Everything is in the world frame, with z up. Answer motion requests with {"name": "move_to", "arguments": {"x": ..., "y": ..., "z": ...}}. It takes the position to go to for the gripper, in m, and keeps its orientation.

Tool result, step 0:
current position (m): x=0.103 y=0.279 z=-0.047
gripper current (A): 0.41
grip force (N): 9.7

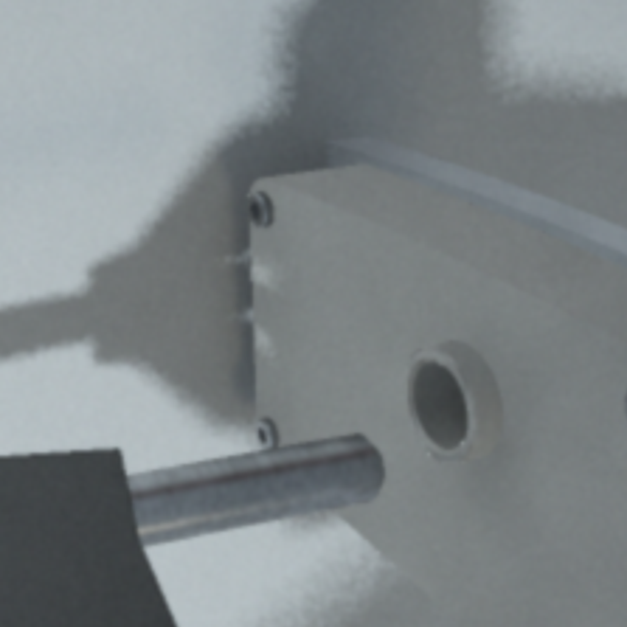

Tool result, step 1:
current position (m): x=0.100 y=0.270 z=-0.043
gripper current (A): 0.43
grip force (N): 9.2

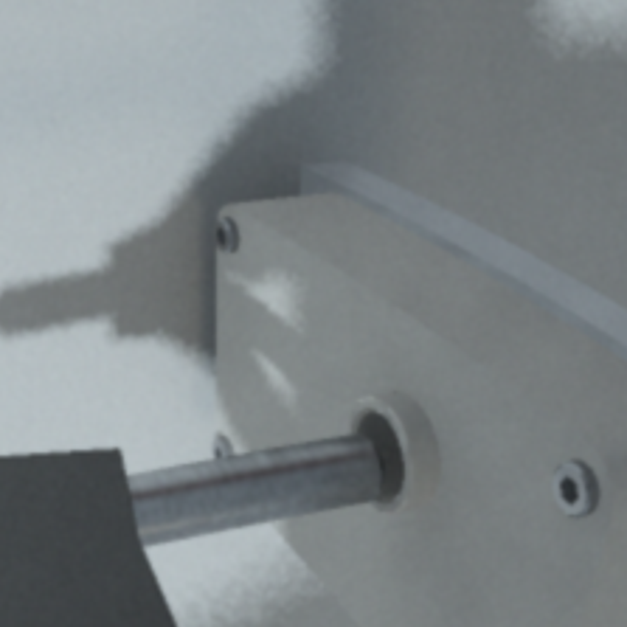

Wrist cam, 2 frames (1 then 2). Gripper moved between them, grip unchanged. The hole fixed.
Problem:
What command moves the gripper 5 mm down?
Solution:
{"name": "move_to", "arguments": {"x": 0.100, "y": 0.270, "z": -0.048}}
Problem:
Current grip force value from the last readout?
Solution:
9.2 N
